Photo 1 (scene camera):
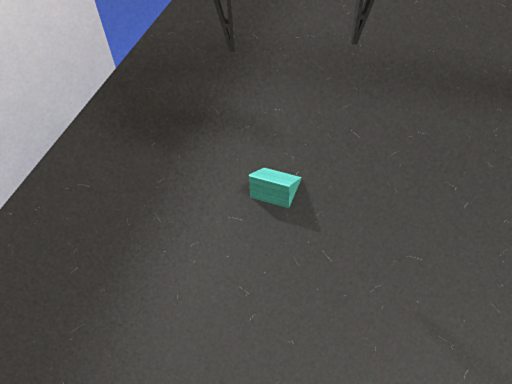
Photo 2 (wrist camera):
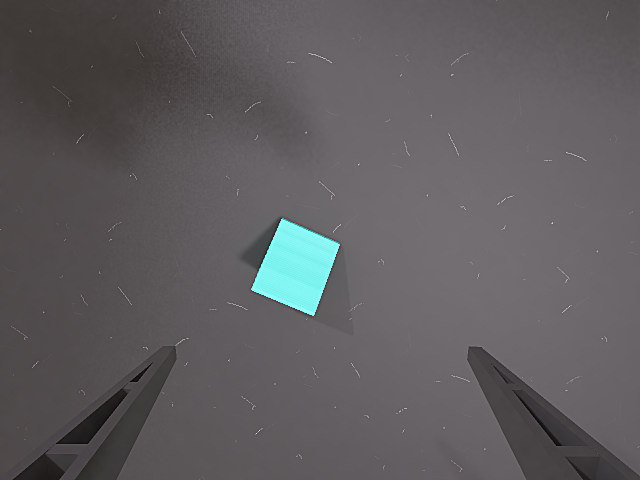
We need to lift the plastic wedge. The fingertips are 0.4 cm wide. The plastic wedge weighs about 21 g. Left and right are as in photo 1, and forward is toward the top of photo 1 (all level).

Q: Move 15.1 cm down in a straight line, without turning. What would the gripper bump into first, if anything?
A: The table
